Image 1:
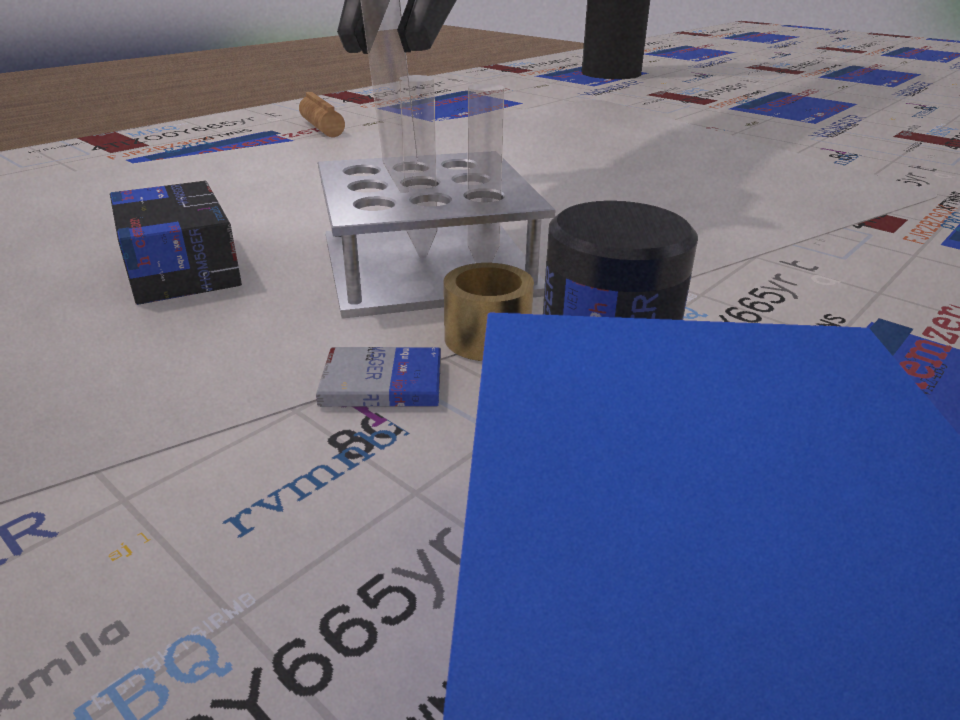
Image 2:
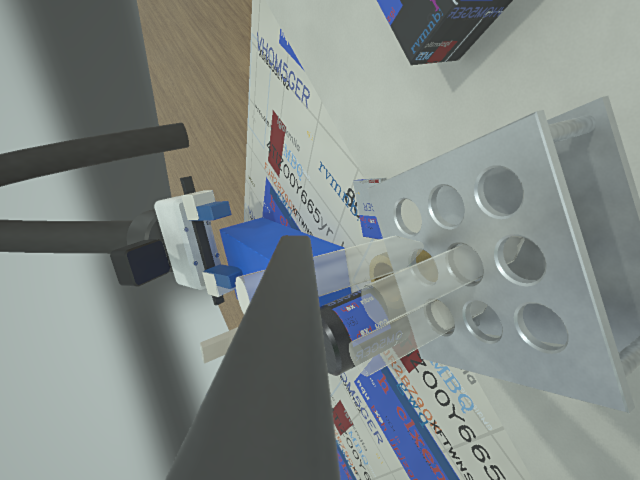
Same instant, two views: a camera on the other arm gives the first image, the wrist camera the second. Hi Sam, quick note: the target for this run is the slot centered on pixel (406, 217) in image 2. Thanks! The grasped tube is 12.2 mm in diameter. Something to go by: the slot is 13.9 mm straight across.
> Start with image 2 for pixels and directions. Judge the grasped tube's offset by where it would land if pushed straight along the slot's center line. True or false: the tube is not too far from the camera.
True
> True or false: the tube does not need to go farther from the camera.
False
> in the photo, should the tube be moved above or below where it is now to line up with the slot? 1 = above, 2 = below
1
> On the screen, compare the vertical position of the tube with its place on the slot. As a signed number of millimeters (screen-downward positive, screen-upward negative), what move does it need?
-12 mm
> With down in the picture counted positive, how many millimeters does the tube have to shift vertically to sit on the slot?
-12 mm
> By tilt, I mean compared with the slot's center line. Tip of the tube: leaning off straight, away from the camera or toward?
Away
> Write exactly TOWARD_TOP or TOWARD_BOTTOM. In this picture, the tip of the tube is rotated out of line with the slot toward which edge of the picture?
TOWARD_BOTTOM
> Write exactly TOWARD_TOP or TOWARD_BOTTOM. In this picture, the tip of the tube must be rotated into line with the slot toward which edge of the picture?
TOWARD_TOP
